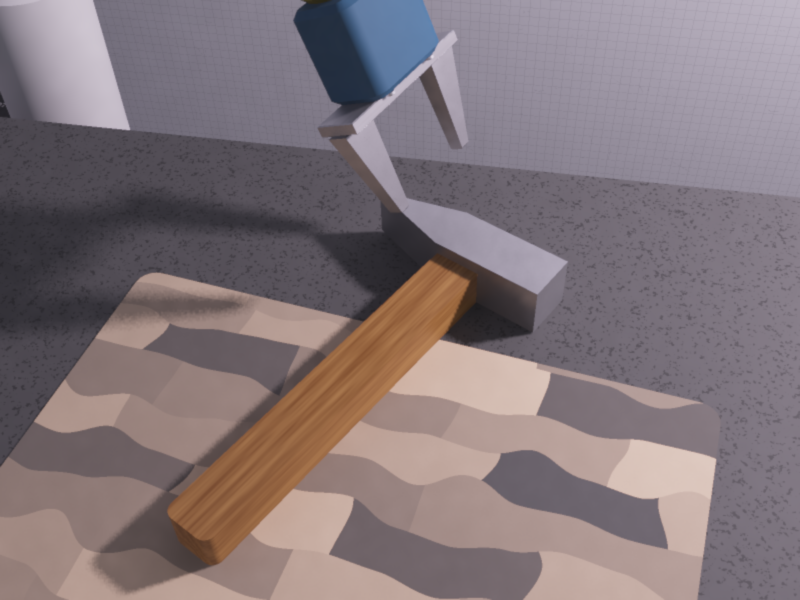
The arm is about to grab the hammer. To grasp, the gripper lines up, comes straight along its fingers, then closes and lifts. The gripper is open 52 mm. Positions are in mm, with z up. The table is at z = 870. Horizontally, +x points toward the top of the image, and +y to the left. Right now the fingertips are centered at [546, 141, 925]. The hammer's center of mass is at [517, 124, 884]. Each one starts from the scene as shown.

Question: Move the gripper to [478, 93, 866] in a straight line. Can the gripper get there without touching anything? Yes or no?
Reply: No

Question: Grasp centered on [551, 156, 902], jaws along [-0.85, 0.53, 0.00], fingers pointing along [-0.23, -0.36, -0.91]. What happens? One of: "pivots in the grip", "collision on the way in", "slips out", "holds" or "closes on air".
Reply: closes on air

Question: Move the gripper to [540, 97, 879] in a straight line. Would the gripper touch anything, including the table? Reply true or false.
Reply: true
